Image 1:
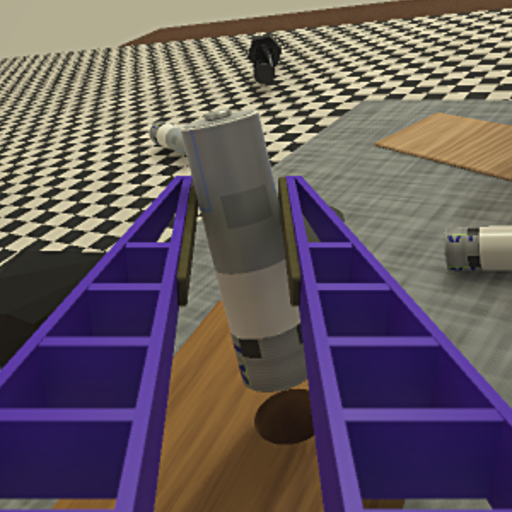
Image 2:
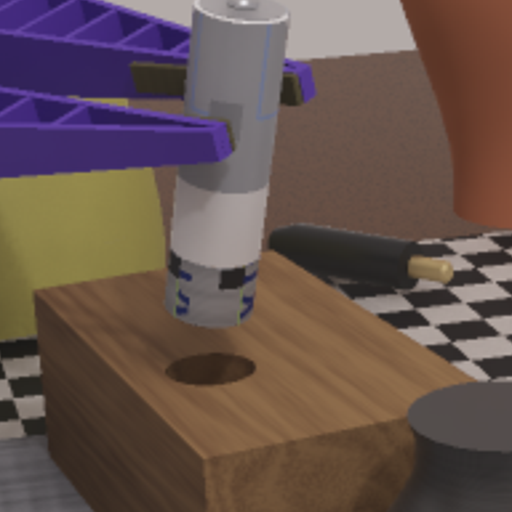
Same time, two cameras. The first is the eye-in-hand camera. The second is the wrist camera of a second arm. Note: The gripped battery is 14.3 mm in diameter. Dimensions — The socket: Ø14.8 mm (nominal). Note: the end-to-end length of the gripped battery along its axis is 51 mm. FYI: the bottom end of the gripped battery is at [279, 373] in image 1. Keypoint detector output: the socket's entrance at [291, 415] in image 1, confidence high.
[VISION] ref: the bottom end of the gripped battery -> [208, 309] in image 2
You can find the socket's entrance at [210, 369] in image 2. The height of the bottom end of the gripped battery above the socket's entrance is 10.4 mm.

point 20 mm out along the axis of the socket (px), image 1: [269, 332]
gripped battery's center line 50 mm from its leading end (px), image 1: [218, 118]
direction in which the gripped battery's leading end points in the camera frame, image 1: [0.23, 0.96, 0.17]
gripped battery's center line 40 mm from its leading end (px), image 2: [235, 71]
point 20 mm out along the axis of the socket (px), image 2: [204, 252]
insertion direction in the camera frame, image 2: [0.04, 0.92, 0.39]
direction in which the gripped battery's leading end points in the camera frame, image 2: [-0.12, 0.85, 0.51]
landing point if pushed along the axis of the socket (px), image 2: [211, 369]
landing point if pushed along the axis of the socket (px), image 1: [290, 415]

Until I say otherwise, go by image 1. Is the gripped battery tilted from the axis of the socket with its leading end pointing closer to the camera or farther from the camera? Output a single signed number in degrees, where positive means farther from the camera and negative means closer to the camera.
-12

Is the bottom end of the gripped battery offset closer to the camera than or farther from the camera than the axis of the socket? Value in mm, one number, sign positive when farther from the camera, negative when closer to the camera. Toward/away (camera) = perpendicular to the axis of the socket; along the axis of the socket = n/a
0

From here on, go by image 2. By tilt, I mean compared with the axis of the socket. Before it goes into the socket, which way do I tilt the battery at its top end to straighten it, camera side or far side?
Far side

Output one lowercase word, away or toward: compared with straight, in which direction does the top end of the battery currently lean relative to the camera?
toward
